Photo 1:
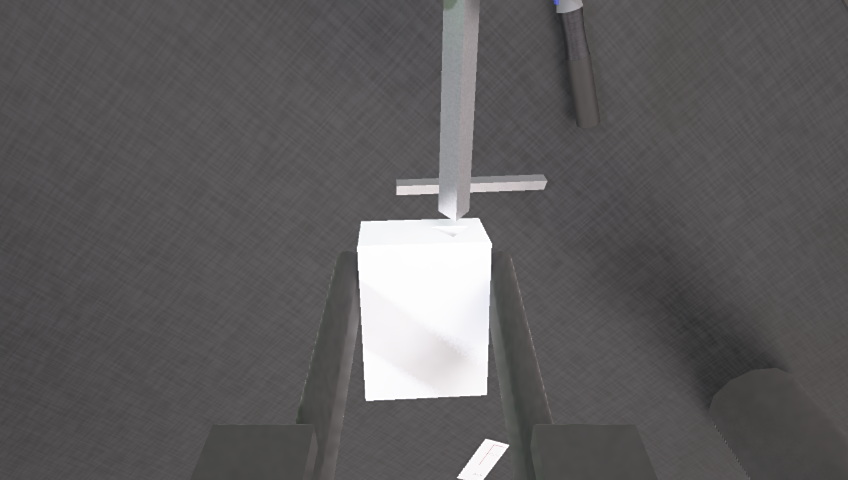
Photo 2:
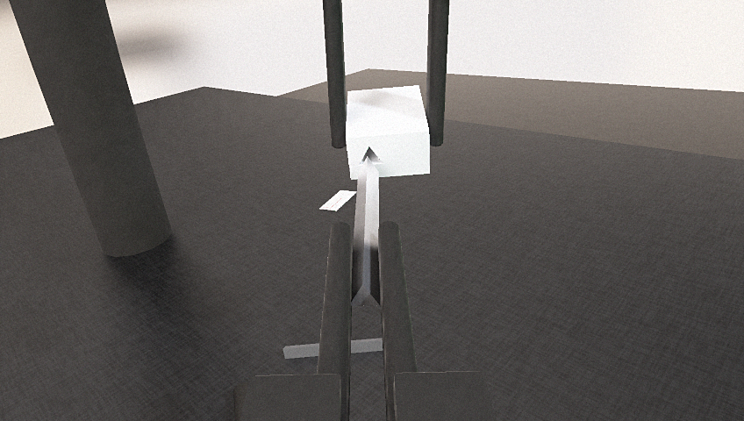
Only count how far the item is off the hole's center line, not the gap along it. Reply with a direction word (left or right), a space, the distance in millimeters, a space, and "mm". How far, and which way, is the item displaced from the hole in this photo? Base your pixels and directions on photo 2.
left 1.0 mm
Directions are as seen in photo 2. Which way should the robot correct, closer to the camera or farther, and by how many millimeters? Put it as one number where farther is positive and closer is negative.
-1.7 mm
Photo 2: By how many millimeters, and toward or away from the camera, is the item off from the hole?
1.7 mm away from the camera.
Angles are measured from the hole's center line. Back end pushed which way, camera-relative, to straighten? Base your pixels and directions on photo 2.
Away from the camera.
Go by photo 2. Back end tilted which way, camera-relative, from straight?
Toward the camera.
